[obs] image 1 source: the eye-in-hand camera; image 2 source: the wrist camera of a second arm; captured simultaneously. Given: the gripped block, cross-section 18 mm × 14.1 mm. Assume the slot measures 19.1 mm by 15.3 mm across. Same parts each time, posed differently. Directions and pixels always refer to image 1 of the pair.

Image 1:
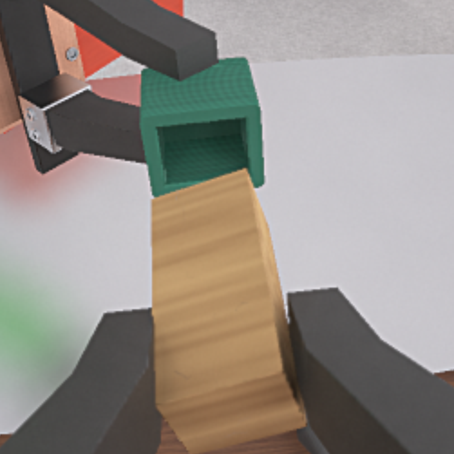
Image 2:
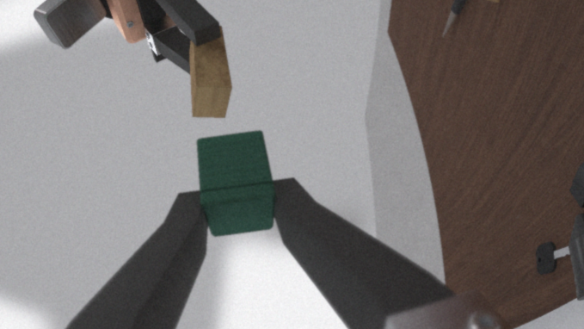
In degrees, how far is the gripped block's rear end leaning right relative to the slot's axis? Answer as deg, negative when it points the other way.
0

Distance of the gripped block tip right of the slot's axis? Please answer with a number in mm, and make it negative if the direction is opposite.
0

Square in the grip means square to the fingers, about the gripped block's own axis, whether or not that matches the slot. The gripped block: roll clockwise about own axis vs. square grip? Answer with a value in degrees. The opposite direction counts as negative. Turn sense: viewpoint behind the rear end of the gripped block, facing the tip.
-14

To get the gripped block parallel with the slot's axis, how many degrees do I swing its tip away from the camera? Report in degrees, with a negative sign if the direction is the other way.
0
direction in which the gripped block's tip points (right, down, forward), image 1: [-0.06, -0.69, 0.72]

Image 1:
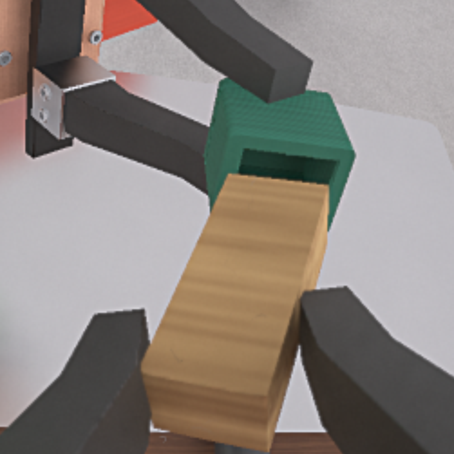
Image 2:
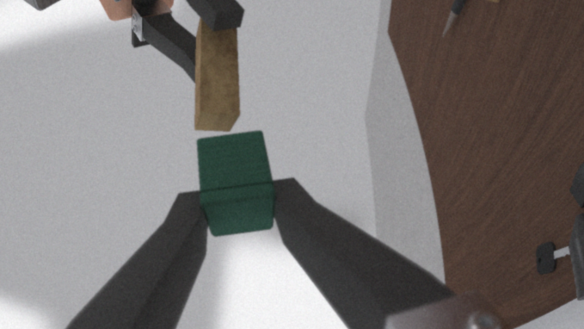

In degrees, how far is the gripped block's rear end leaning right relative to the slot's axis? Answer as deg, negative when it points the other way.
-21

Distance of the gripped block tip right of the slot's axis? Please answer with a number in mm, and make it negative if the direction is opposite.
-2

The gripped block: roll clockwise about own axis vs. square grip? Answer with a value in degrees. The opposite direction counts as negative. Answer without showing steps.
0
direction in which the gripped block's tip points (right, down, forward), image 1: [0.30, -0.70, 0.65]
